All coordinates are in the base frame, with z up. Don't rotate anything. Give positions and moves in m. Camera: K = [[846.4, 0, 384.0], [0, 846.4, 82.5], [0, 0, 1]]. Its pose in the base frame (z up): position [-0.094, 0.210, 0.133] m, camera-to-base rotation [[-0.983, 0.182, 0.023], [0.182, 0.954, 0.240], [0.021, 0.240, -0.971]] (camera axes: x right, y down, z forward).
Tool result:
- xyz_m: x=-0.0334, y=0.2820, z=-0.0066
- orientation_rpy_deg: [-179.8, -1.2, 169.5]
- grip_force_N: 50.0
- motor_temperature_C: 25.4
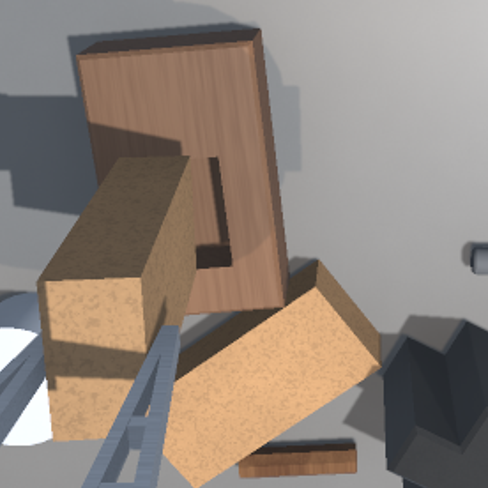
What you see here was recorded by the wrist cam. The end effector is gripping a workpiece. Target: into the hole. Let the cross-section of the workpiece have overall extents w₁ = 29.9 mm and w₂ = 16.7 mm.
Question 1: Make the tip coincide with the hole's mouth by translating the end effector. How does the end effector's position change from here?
x=-0.0052, y=0.0052, z=-0.0100
